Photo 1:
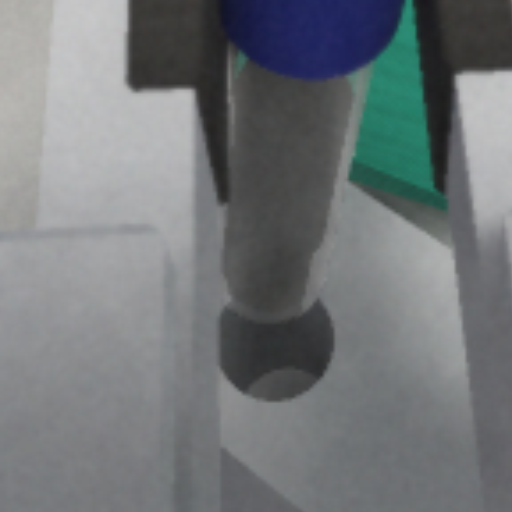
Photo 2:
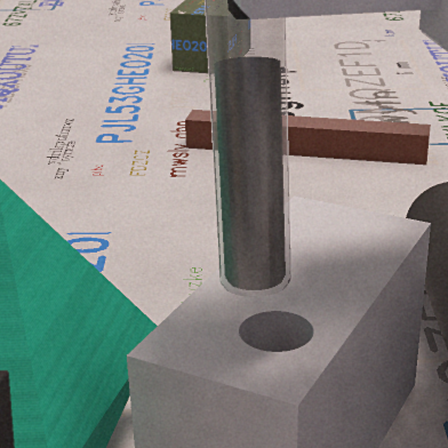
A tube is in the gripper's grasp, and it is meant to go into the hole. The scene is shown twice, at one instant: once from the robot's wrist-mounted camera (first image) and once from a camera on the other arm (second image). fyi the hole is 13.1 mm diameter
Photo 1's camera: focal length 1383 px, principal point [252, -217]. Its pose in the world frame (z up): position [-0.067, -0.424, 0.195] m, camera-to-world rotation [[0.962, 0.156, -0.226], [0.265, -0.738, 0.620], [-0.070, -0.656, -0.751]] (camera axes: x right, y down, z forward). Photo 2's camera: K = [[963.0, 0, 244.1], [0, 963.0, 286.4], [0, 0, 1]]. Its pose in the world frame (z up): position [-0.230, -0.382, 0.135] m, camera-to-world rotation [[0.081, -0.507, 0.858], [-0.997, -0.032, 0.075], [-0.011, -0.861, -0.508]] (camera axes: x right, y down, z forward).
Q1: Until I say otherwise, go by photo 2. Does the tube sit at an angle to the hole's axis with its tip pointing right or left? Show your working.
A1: Tip at [255, 283]
30 mm back along its center line: [249, 107]
If it were straight, that would be at [254, 114]
The difference has a component of 6.0 px left
At about 6.46 px/mm, that's 6.0 / 6.46 = 0.9 mm
Its rear end leans asin(0.9 / 30) = 2° that way, so its tip points right
Final answer: right
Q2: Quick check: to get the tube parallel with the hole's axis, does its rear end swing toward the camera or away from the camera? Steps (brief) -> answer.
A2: Tip at [255, 283]
30 mm back along its center line: [249, 107]
If it were straight, that would be at [254, 114]
The difference has a component of 8.0 px away from the camera
At about 2.27 px/mm, that's 8.0 / 2.27 = 3.5 mm
Its rear end leans asin(3.5 / 30) = 7° that way, so its tip points toward the camera
Final answer: toward
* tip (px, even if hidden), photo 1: [267, 269]
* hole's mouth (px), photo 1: [274, 338]
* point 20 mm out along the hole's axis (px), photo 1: [262, 266]
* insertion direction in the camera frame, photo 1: [0.07, 0.66, 0.75]
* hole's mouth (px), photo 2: [276, 330]
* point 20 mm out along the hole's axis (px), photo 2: [277, 228]
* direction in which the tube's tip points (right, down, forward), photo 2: [0.04, 0.91, 0.40]
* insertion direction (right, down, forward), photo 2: [0.01, 0.86, 0.51]
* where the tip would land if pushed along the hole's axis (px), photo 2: [255, 333]
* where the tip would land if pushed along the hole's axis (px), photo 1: [273, 305]
